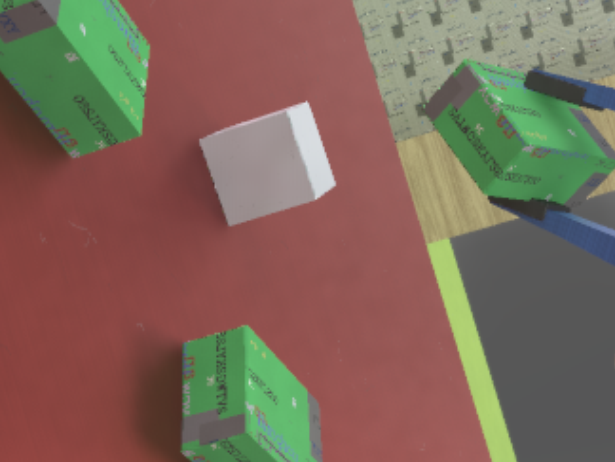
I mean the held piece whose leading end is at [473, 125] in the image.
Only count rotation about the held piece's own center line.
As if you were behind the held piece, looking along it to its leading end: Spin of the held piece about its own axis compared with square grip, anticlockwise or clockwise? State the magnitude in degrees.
anticlockwise, 29.0°
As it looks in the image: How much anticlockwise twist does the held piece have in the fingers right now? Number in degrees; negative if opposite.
-29.0
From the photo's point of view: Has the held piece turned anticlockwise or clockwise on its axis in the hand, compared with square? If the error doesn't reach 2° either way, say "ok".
clockwise
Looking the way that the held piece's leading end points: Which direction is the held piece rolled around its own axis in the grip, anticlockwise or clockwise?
anticlockwise
